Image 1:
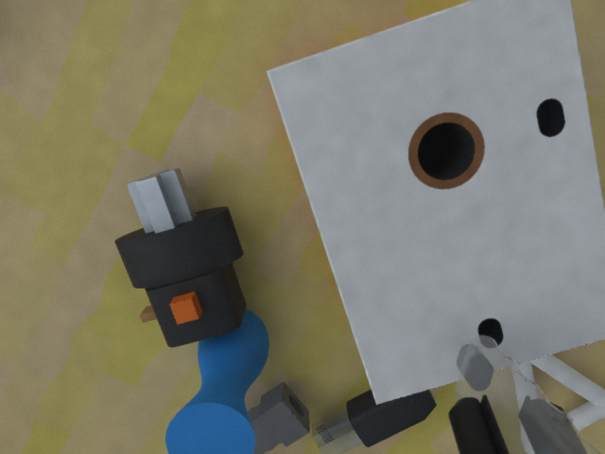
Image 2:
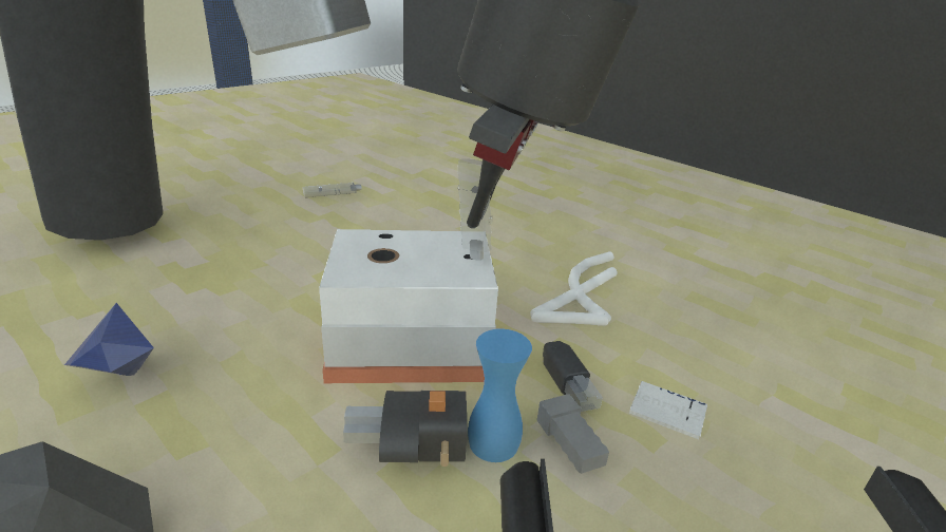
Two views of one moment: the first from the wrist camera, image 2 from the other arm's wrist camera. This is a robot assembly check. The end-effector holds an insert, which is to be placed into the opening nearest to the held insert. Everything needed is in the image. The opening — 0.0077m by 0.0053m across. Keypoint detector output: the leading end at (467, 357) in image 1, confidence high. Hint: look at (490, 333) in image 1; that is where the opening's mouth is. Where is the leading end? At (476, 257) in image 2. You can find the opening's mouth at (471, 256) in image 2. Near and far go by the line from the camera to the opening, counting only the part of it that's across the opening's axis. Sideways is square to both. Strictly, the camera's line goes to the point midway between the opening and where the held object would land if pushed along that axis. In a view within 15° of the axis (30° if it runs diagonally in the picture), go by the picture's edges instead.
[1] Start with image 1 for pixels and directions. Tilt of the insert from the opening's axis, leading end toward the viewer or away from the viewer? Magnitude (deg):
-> Away, 5°
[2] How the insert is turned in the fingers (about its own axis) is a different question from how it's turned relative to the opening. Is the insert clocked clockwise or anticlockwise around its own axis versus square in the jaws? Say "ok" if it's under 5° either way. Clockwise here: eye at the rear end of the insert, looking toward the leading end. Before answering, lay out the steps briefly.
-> Across its leading end, its midline runs from (463, 371) to (471, 343)
Square in the fingers, that would run from (466, 371) to (468, 343)
So it's rolled about 10° clockwise
Final answer: Clockwise
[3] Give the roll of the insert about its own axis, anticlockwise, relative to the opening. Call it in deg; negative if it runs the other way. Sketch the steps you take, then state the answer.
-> Across its leading end, its midline runs from (463, 371) to (471, 343)
Matched to the opening, that would run from (471, 370) to (463, 344)
So it's rolled about 30° clockwise
Final answer: -30
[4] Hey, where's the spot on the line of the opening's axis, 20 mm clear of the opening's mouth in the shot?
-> (532, 384)
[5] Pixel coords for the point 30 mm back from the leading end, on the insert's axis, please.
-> (530, 440)
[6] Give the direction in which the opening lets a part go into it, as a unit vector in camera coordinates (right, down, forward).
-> [-0.01, -0.27, 0.96]
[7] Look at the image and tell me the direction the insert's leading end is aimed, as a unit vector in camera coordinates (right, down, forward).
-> [0.00, -0.18, 0.98]
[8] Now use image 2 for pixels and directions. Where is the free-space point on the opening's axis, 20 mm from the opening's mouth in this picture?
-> (473, 220)
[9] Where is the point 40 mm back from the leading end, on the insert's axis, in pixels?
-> (473, 179)
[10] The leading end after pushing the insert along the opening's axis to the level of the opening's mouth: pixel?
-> (476, 263)
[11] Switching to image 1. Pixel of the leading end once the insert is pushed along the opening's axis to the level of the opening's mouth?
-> (462, 349)
